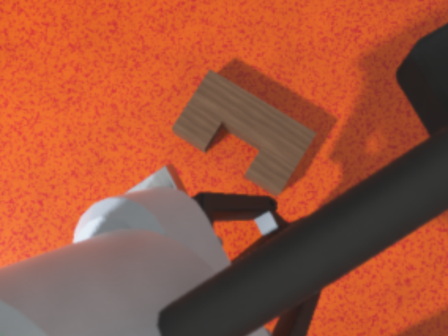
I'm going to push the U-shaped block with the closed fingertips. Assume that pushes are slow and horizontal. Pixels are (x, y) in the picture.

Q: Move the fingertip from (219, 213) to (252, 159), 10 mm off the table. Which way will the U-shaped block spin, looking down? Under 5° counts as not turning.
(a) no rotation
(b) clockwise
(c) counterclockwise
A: c
